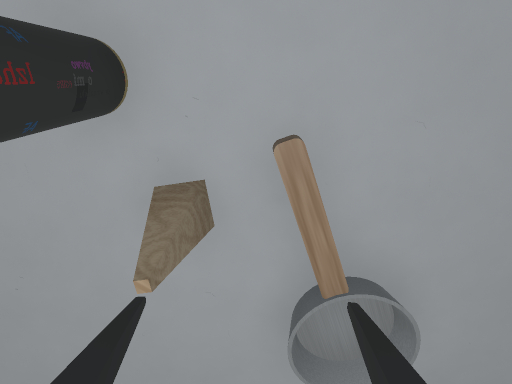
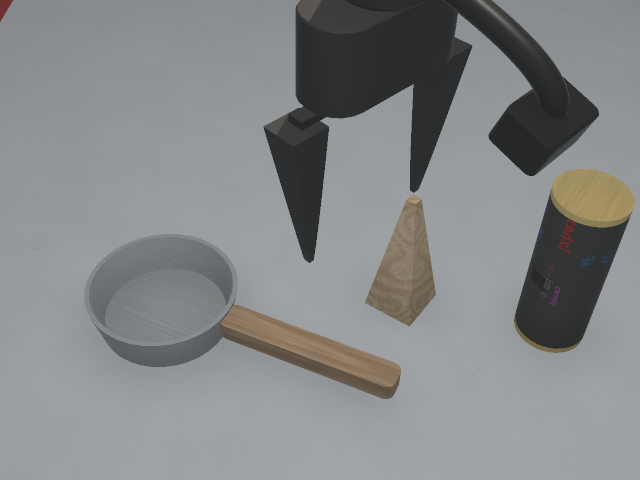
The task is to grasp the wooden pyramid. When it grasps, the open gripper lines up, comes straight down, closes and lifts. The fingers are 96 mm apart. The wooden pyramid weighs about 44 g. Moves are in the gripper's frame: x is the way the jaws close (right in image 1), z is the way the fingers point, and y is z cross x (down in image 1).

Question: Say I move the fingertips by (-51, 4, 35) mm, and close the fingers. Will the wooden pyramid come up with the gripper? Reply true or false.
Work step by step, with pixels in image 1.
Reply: Open fingertips: (76, 263) and (242, 268)
Their height above the table: 81 mm
Way in: clear.
The fingers overlap it by 23 mm from their tips.
Width at the pads: 15 mm
Once gripped, the pads press on it about 15° from head-on.
Weight: about 44 g
Center of mass: (176, 223), 3 mm horizontally from the middle of where it's gripped
The pads can hold that.
Answer: true
